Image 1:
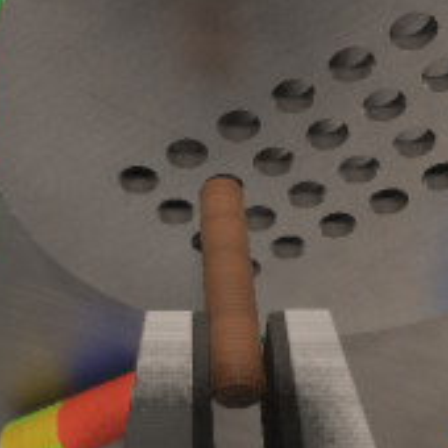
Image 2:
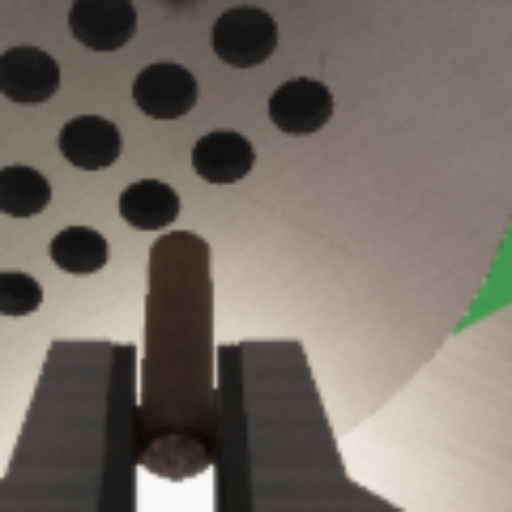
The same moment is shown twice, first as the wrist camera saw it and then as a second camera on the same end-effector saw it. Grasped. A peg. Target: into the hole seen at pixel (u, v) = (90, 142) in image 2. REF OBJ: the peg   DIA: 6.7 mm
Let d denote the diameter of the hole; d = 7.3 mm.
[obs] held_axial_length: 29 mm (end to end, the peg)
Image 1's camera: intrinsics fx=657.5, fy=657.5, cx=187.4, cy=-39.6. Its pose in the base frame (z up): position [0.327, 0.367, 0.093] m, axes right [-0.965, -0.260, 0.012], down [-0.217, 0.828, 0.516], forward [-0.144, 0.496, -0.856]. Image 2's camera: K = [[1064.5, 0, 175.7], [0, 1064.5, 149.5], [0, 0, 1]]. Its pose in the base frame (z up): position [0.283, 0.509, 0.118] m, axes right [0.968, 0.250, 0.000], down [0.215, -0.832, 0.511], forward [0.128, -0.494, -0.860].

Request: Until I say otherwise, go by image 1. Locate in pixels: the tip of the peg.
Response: [220, 189]
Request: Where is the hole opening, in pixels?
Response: [274, 161]
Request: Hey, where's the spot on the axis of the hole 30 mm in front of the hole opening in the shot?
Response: [301, 336]
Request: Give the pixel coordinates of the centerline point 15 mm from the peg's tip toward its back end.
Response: [228, 281]
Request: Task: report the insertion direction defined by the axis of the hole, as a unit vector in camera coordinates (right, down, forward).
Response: [-0.01, -0.52, 0.86]
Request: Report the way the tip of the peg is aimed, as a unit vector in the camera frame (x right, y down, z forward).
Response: [-0.03, -0.52, 0.86]
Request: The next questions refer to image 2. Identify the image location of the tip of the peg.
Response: [180, 252]
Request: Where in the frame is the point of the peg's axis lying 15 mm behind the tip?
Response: [178, 346]
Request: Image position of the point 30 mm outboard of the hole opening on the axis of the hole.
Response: [67, 313]
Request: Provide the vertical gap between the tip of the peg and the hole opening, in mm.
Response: 11.5
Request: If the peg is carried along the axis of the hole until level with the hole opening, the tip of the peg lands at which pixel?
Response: [180, 193]
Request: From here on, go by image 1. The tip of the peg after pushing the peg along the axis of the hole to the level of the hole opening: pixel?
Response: [216, 133]
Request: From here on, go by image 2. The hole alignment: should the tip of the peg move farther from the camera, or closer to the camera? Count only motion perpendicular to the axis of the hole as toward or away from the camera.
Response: closer
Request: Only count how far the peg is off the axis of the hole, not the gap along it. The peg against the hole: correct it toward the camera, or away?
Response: toward the camera
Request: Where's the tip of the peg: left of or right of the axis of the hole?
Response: right
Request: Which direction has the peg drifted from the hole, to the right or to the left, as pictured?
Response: It has drifted to the right.
